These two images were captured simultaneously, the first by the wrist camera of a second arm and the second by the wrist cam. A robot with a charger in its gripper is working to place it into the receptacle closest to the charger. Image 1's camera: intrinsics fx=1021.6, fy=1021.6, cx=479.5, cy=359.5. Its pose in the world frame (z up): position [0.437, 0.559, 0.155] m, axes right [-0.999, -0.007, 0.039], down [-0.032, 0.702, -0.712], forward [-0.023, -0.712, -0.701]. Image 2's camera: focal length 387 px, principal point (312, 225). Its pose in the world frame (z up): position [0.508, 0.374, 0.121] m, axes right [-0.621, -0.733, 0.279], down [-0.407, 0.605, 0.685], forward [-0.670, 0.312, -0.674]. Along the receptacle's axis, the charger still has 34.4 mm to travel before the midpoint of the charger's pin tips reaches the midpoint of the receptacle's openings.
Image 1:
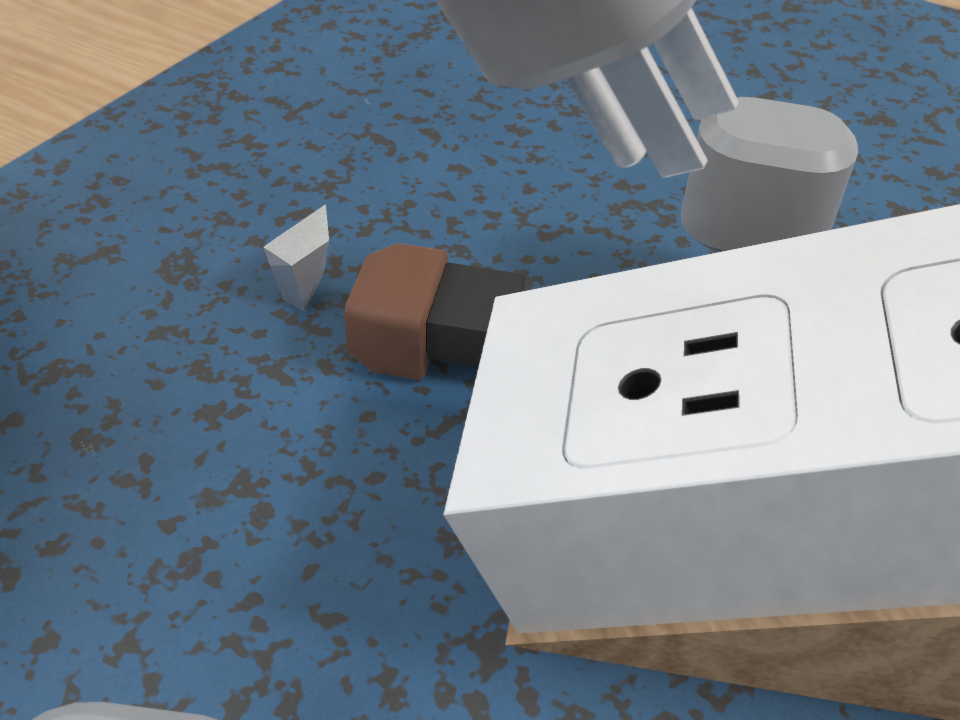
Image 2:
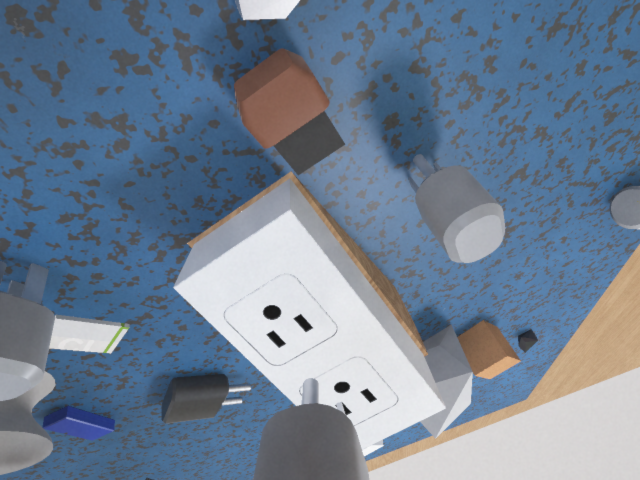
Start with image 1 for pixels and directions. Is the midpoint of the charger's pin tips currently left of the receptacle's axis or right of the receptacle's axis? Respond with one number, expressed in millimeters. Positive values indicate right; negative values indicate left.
9.1
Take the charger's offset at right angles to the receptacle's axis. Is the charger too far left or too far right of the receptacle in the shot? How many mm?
Right, 9.1 mm
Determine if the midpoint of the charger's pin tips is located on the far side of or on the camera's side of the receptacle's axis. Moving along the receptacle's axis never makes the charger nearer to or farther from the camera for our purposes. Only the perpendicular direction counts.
Far side
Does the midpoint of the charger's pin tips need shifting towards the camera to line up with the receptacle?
Yes
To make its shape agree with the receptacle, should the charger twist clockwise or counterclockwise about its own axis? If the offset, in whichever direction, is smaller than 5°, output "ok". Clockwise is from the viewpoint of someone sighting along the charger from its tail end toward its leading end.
Counterclockwise
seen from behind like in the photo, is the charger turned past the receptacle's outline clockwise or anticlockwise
clockwise
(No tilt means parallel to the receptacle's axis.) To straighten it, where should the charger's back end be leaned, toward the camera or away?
It should be leaned toward the camera.
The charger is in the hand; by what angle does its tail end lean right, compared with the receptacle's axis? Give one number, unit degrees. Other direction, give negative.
-10.4
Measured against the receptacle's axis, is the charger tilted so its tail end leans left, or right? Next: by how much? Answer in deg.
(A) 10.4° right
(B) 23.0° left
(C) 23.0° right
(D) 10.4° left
D
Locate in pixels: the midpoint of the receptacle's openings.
(676, 377)
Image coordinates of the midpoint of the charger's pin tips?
(668, 149)
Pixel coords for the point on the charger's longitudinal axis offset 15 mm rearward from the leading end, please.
(617, 56)
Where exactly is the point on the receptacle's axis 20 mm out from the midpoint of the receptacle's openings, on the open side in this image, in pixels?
(641, 278)
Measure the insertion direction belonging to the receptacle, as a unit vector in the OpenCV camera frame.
[0.37, 0.71, 0.60]
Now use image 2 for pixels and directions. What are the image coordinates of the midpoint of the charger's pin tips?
(316, 400)
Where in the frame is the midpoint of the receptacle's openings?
(281, 322)
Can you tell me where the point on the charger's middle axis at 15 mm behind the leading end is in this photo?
(315, 440)
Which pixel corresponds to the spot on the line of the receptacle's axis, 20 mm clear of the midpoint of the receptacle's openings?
(280, 362)
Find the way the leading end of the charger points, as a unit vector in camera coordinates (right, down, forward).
[0.02, -0.24, 0.97]
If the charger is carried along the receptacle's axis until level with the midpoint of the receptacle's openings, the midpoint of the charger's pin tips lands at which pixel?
(310, 324)
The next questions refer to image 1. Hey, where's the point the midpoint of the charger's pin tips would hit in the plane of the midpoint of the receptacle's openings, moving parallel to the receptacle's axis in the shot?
(725, 333)
